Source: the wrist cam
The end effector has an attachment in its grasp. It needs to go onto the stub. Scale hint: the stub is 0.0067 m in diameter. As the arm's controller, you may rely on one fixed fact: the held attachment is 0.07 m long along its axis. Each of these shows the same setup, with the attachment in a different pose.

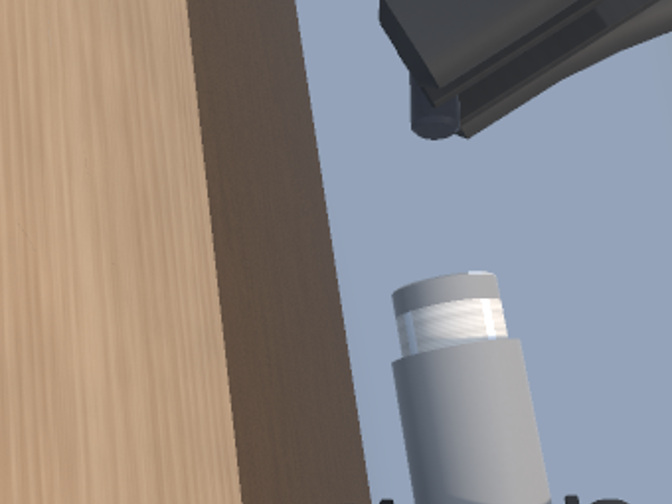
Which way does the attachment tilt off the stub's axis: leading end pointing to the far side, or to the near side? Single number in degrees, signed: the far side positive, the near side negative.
-7
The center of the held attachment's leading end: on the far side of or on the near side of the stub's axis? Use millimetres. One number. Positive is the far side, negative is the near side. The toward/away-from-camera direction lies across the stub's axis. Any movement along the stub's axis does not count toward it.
3.1
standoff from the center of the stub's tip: 20.8 mm

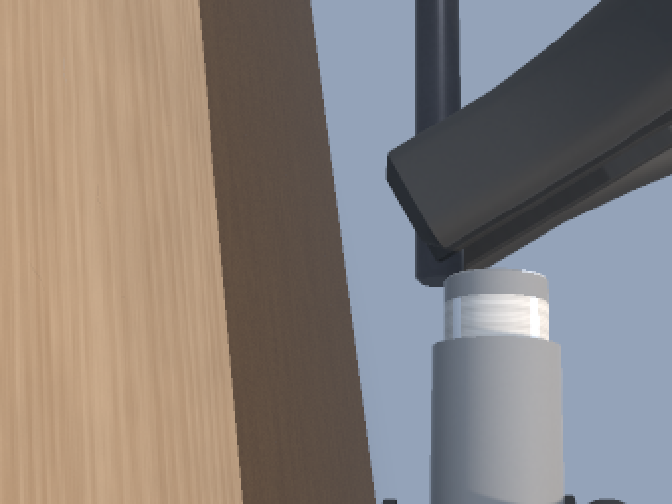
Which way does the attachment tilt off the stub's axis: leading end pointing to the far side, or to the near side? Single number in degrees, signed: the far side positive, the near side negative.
-3
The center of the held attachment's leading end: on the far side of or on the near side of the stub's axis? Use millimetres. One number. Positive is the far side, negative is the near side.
-5.0
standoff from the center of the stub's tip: 1.5 mm

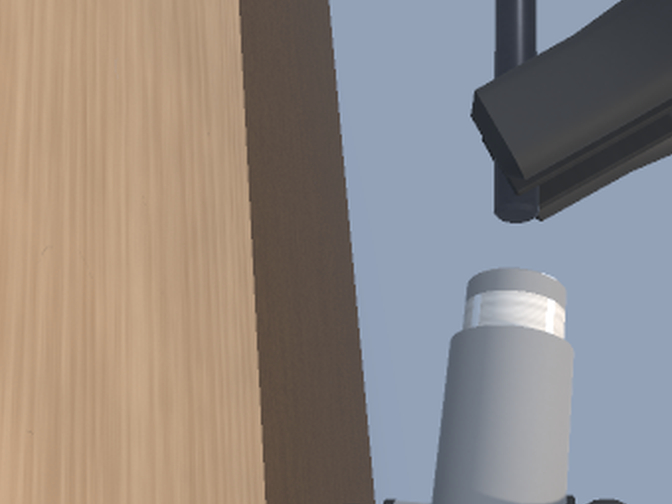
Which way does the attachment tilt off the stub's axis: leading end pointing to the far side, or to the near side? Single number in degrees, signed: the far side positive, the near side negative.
5
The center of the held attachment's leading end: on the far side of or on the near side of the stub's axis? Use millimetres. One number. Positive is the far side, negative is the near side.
-2.3
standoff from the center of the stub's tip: 12.0 mm

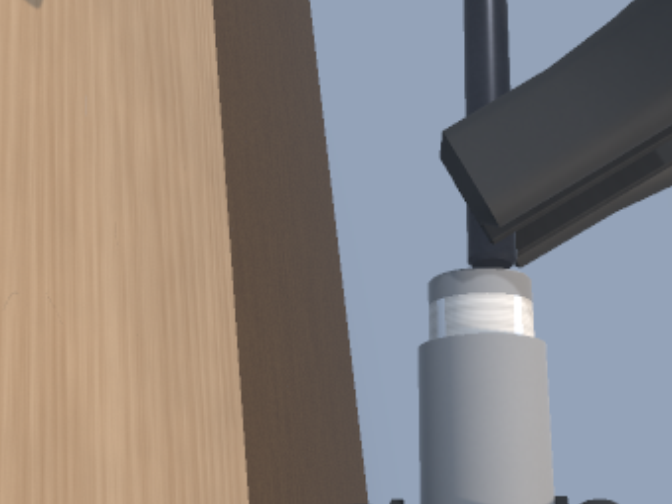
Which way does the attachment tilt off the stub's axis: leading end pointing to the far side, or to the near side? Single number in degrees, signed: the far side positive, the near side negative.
-5
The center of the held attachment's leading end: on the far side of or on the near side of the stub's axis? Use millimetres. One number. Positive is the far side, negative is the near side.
0.2
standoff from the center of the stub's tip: 2.1 mm

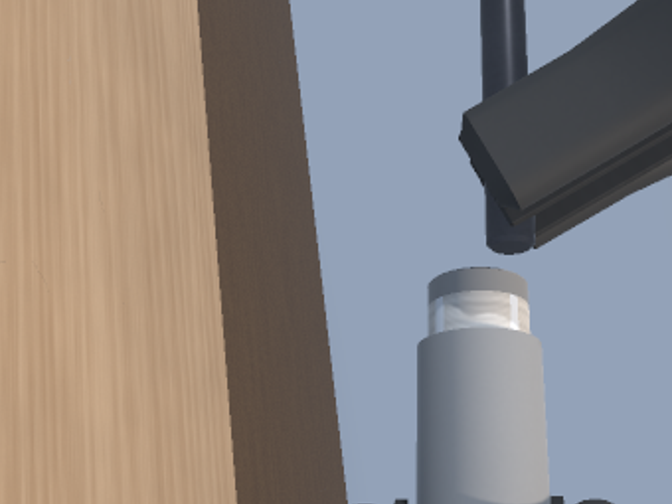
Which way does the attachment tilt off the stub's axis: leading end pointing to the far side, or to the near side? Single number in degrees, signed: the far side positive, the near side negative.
3
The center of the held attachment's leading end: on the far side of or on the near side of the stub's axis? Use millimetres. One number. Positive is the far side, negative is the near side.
4.9
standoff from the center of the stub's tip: 3.6 mm

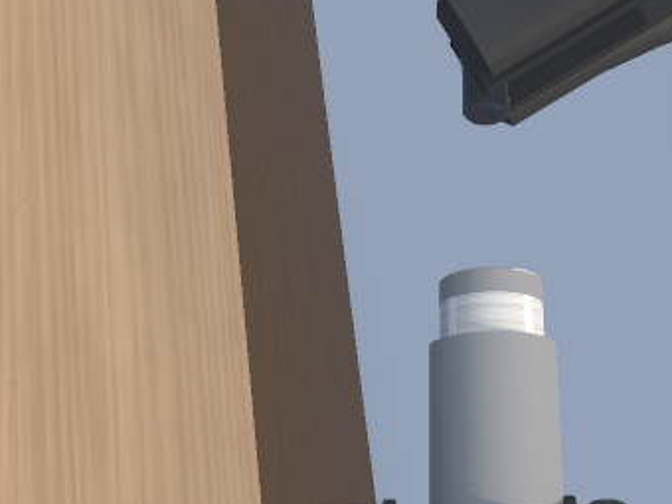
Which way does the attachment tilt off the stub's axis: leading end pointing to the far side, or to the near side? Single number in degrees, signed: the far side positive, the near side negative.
0
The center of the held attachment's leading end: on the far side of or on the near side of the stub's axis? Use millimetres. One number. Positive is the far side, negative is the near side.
0.0
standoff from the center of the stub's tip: 24.9 mm

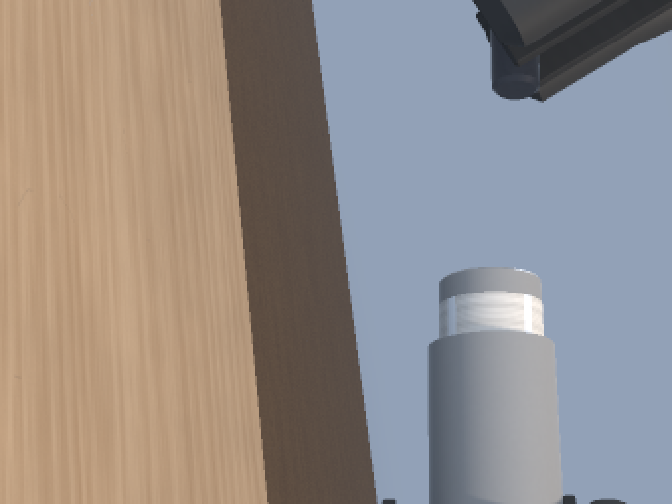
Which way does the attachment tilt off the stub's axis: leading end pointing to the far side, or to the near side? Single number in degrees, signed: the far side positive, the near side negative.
0
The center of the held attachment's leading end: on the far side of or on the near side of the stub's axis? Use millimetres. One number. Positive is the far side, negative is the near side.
5.8
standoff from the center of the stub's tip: 25.8 mm

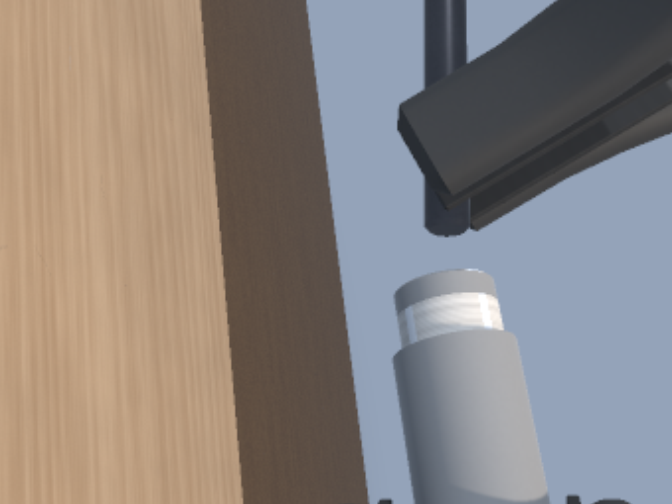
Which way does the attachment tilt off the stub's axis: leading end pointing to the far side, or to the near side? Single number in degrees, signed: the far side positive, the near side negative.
3
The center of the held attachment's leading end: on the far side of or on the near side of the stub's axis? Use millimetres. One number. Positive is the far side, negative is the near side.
-3.9
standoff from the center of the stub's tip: 9.8 mm
